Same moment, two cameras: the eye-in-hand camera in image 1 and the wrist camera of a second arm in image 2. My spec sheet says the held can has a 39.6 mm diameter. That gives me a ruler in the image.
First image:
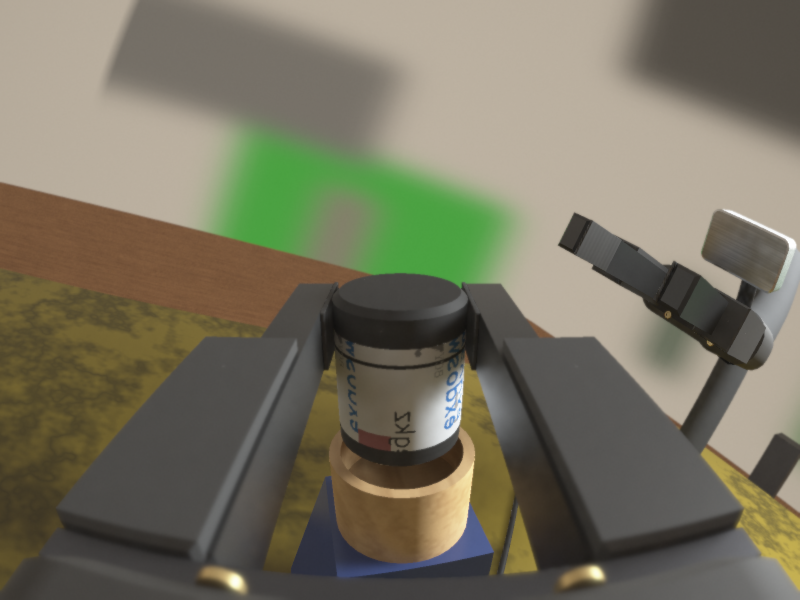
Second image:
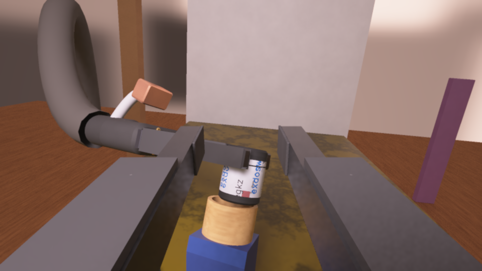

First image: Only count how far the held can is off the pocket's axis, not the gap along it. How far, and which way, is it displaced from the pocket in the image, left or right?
0.7 mm left
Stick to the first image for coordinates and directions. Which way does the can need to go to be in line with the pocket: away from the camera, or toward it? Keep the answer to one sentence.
It needs to go toward the camera.
